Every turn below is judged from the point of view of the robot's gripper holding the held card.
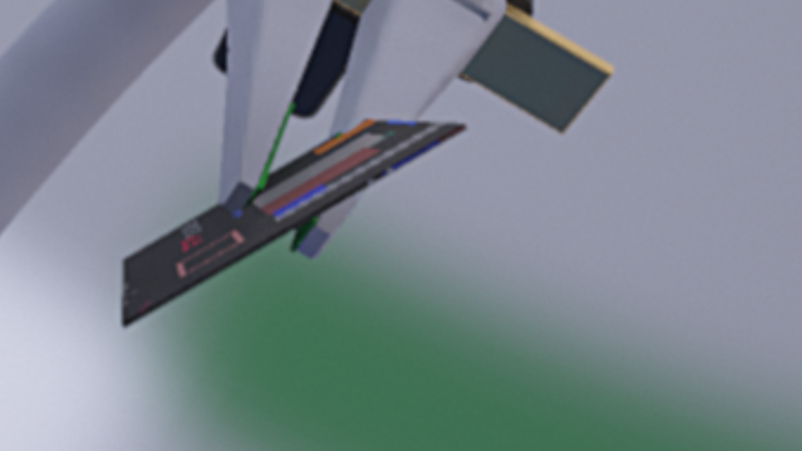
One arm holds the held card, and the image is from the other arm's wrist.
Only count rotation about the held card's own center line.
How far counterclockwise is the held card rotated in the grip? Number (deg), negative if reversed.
+28
